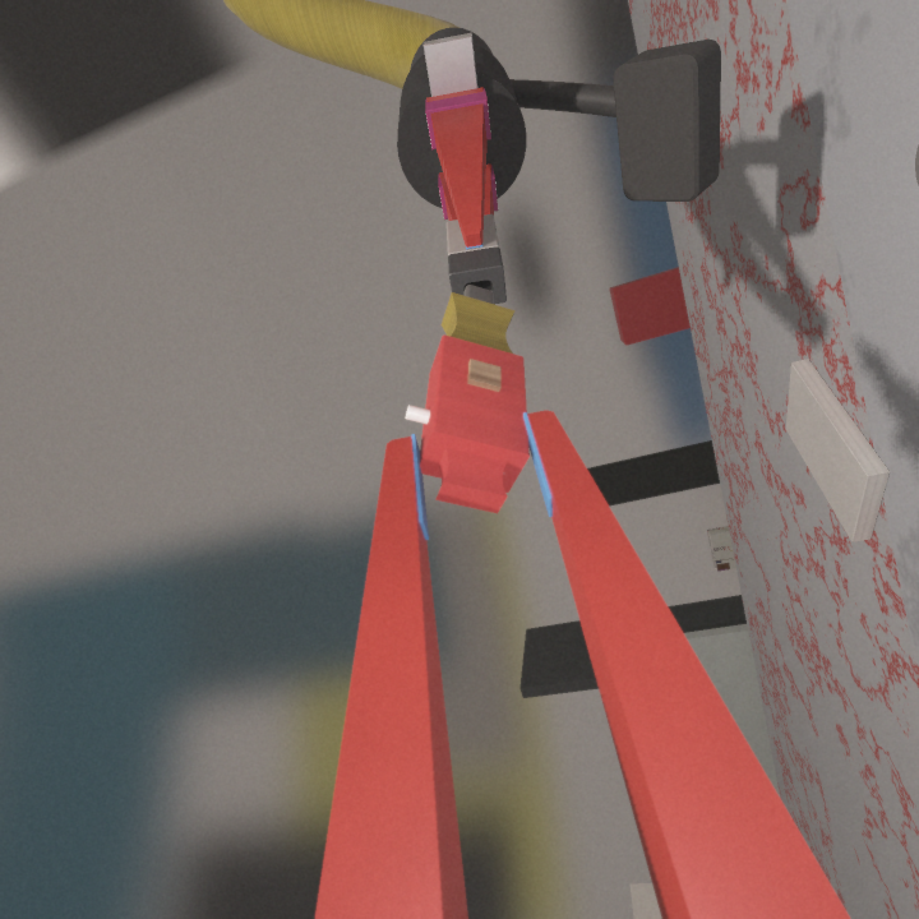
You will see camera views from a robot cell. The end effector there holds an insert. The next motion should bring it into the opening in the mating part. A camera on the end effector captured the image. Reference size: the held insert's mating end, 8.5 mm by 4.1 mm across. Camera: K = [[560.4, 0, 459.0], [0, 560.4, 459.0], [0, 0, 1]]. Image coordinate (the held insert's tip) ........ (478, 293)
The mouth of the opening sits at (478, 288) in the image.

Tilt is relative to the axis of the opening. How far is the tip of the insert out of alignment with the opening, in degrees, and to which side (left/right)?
4.7 degrees, right
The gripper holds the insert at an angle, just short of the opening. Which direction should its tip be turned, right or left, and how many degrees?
Left, 4.7 degrees
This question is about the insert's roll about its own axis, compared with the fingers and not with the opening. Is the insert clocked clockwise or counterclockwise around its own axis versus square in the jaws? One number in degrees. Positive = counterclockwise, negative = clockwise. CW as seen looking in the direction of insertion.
-25.4
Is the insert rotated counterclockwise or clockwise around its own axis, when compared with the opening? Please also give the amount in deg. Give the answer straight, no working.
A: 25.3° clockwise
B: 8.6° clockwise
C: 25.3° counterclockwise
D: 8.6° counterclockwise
A
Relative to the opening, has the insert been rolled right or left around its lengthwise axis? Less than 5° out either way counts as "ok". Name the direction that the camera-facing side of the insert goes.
right
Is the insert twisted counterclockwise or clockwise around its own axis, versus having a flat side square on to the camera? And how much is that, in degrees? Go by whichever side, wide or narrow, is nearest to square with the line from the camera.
16.3° clockwise
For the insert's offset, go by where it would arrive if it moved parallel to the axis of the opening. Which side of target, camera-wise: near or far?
Near.
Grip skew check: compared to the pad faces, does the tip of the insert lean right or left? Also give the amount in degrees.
9.2° right
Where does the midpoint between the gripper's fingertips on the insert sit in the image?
(470, 432)
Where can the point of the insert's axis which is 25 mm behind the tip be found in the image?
(476, 343)
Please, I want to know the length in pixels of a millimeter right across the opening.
2.8
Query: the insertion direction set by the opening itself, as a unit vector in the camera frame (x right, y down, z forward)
[-0.04, -0.73, 0.68]
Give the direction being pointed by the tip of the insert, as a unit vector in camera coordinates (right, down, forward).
[0.04, -0.73, 0.68]
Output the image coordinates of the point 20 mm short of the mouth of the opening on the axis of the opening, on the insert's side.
(482, 320)
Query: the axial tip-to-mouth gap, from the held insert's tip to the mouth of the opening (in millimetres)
30.0
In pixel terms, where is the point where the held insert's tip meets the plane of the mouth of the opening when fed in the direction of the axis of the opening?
(472, 245)
